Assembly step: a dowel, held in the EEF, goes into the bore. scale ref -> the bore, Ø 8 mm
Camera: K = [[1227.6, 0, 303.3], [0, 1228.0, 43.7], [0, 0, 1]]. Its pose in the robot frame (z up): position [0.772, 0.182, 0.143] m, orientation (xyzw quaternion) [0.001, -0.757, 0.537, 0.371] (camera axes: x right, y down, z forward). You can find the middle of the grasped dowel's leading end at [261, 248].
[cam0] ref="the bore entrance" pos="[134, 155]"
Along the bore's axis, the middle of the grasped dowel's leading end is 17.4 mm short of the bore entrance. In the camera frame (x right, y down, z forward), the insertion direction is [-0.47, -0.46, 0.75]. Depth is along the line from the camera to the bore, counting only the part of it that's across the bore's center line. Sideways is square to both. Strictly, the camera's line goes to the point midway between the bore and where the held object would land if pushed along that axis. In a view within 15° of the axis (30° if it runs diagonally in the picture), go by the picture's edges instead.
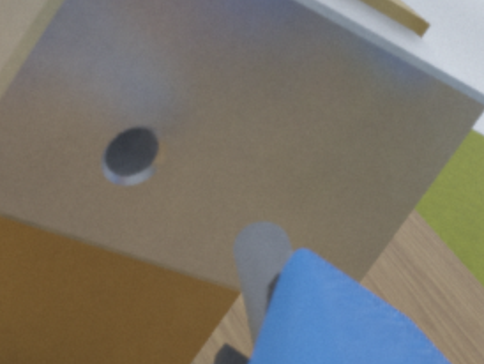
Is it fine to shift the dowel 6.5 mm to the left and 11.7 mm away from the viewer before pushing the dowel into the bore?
No. That move goes the wrong way. Swing the dowel's back end 9° to the right and 25° away from the viewer, pivoting on its leading end. Move the dowel 6.5 mm to the left and 11.7 mm toward the viewer. Then push it straight in.

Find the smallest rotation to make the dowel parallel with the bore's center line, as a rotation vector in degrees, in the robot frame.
[-2, 0, 26]

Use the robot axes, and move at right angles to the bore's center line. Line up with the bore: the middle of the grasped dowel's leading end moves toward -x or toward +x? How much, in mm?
+x, 13.3 mm

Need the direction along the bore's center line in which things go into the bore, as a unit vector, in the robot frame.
[0.10, -0.99, 0.00]

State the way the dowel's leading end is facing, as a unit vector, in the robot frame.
[-0.35, -0.94, -0.03]

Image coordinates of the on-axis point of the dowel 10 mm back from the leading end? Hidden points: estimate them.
[269, 279]

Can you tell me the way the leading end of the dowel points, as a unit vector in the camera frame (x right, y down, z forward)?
[-0.14, -0.23, 0.96]

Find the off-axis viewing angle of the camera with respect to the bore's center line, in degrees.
40°

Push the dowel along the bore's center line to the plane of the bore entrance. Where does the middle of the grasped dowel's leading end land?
[208, 178]

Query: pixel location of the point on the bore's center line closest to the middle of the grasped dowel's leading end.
[184, 227]
